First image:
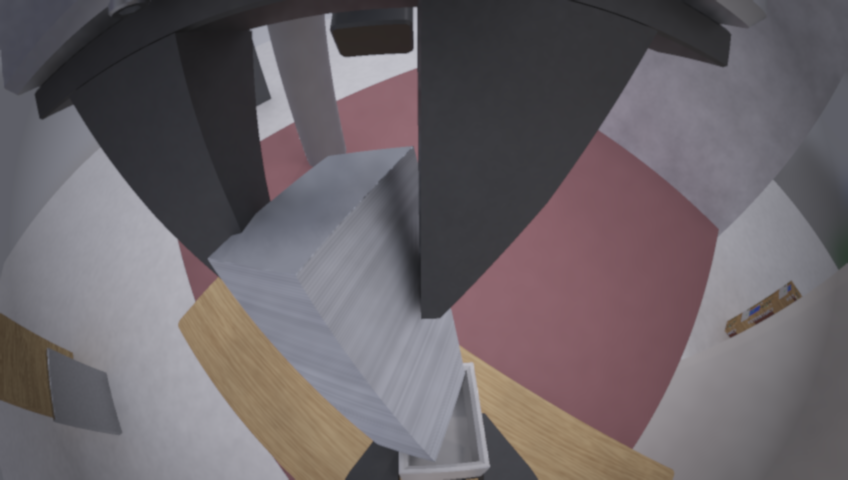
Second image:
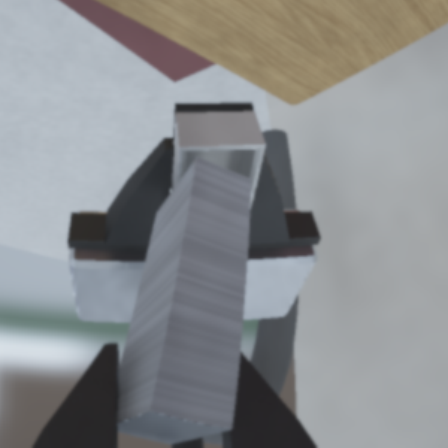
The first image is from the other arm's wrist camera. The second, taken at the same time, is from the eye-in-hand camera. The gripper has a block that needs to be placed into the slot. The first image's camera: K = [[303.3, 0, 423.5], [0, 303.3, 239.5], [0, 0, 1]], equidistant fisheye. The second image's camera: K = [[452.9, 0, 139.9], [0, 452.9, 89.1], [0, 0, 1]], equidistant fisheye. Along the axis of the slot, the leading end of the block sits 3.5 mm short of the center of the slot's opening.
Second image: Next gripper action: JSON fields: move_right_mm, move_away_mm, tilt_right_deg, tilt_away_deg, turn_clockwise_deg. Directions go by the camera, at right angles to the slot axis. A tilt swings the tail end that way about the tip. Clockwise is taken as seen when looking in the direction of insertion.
{"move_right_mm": 5.3, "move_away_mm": 1.8, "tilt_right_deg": 11, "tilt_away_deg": 2, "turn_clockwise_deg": -22}
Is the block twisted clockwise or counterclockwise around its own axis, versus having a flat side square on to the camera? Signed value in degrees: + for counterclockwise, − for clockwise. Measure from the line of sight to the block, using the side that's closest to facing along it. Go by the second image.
-21
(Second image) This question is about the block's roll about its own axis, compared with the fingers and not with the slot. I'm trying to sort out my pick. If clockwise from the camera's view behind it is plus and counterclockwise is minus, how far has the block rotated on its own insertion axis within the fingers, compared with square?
22°
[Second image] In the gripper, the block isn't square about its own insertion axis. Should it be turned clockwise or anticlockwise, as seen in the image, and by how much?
anticlockwise, 22°
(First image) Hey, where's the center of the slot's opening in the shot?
(440, 414)
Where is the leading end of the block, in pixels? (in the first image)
(423, 409)
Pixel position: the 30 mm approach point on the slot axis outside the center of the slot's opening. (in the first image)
(445, 371)
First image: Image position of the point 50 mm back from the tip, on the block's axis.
(370, 311)
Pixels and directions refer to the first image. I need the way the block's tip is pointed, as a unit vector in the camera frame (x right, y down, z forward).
[0.20, 0.79, 0.58]
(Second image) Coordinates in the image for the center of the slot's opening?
(216, 190)
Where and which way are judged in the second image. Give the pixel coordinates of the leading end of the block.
(201, 197)
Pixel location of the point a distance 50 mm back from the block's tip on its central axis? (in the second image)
(179, 337)
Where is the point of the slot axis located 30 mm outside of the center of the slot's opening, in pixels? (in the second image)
(228, 265)
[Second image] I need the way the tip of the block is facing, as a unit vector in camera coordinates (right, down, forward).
[0.20, -0.57, 0.80]
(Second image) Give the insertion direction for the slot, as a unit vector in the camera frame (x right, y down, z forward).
[0.00, -0.58, 0.81]
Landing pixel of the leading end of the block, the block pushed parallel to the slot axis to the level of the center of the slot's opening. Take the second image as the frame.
(200, 189)
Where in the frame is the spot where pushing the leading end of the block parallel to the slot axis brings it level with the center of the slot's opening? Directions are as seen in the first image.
(423, 413)
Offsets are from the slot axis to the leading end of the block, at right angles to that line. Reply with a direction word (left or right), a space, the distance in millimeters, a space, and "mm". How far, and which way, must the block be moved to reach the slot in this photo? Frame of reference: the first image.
right 5.6 mm
